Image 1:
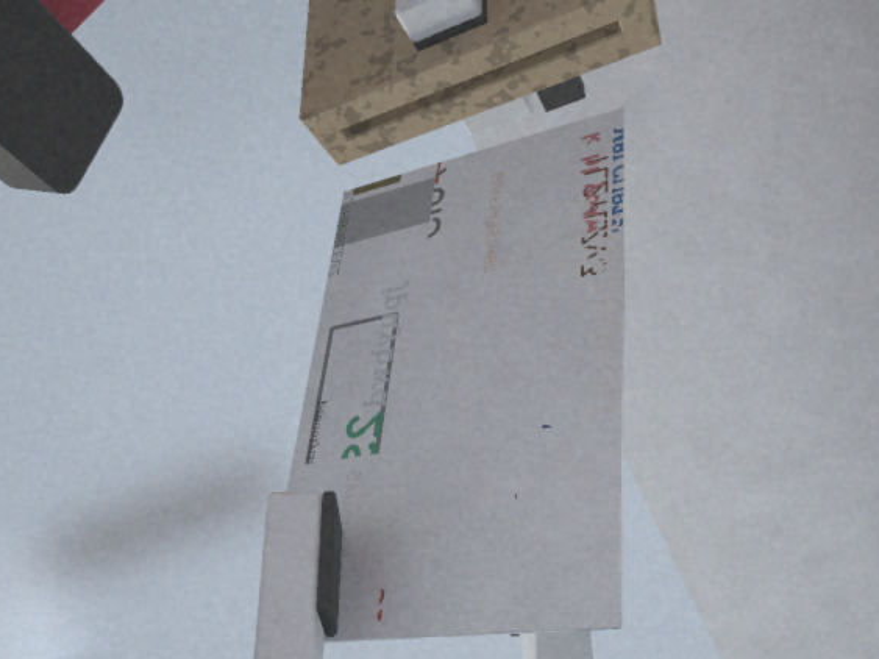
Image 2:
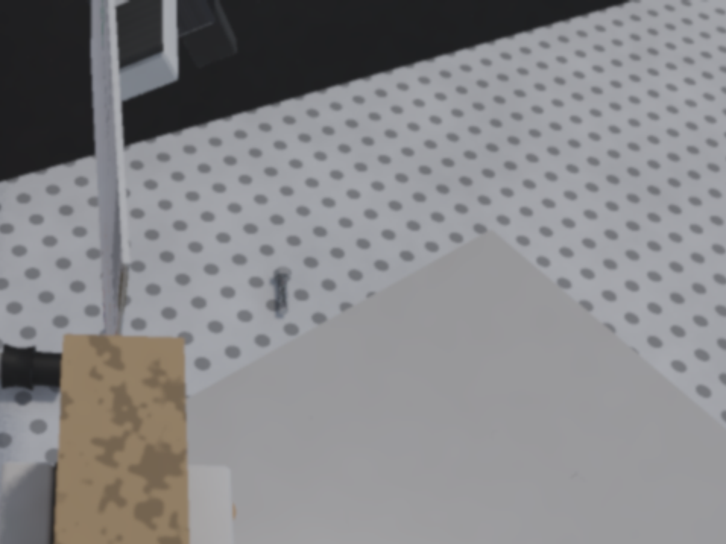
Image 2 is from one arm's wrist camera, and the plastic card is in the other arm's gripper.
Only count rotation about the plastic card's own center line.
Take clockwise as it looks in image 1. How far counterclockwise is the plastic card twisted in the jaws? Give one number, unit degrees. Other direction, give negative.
+30

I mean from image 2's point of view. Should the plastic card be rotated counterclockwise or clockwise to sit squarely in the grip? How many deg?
counterclockwise, 30°
